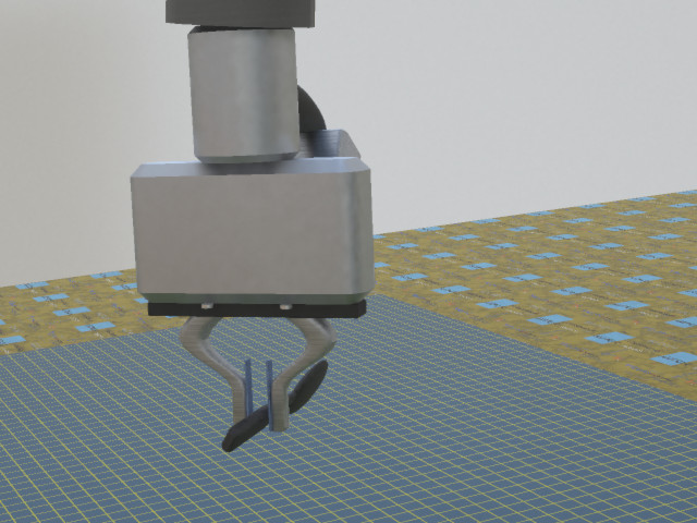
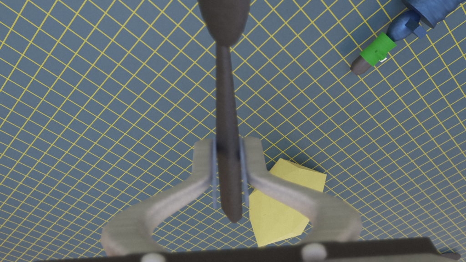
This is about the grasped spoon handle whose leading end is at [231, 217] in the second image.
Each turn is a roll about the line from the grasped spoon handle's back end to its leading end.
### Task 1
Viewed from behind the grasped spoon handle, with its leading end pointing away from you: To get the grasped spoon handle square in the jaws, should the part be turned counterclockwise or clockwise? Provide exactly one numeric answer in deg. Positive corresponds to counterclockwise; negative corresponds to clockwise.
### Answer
-31
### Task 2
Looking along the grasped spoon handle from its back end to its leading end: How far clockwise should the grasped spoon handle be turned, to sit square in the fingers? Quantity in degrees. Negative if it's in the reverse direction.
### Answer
31
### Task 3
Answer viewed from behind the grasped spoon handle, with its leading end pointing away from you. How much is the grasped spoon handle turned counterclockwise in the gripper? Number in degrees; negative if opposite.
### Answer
31
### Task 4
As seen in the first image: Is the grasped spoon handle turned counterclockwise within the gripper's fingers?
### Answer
no
